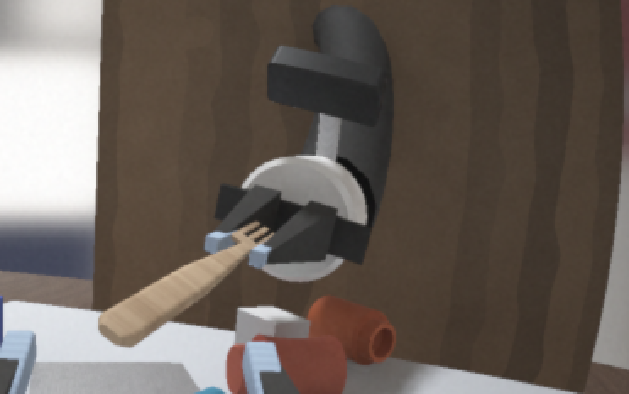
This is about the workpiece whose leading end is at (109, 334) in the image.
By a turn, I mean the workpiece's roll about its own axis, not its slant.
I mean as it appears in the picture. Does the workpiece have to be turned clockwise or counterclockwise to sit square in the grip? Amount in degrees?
Counterclockwise, 19 degrees

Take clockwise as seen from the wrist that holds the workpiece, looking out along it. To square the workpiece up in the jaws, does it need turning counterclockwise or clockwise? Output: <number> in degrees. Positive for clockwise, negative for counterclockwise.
19

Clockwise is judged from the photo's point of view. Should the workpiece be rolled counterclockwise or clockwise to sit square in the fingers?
Counterclockwise

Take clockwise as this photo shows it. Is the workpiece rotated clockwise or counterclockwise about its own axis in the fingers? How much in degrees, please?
Clockwise, 19 degrees
